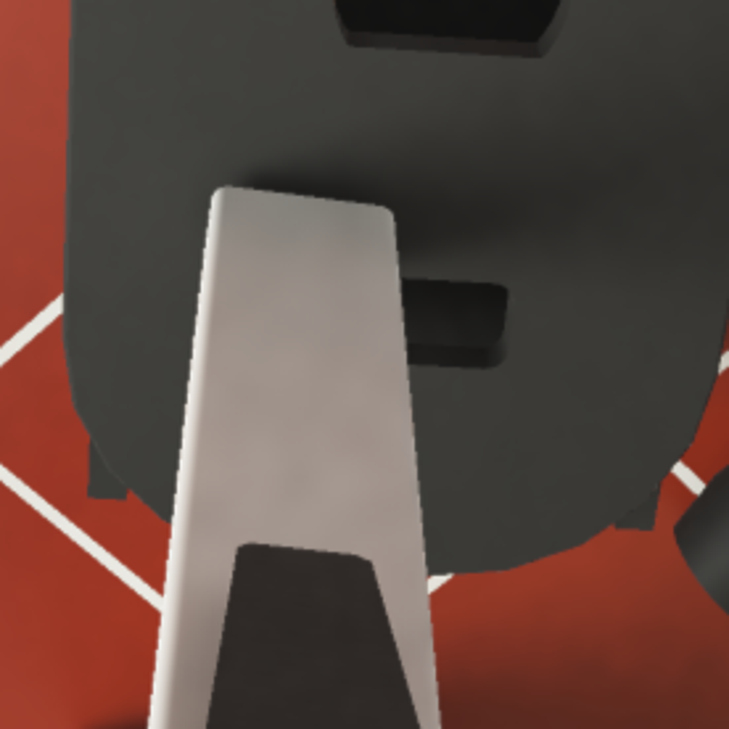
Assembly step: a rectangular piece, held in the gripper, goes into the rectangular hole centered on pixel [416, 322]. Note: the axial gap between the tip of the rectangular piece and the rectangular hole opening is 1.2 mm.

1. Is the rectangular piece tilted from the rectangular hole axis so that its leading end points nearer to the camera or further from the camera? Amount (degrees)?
Nearer, 1°
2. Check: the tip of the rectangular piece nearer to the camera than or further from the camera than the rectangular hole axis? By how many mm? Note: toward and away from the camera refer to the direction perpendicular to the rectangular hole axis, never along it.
Nearer, 8.8 mm
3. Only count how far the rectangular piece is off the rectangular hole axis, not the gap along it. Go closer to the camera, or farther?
Farther.
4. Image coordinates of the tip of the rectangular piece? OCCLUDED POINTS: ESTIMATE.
(299, 229)
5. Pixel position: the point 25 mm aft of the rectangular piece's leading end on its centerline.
(295, 472)
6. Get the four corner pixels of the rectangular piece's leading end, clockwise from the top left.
(221, 188), (386, 209), (375, 270), (213, 249)
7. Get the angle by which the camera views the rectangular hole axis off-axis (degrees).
33°
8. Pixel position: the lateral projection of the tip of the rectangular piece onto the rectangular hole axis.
(417, 331)
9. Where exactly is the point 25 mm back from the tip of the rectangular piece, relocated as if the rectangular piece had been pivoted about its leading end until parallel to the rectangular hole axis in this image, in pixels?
(301, 464)
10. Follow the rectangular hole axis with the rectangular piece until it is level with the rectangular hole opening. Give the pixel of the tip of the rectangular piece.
(299, 221)
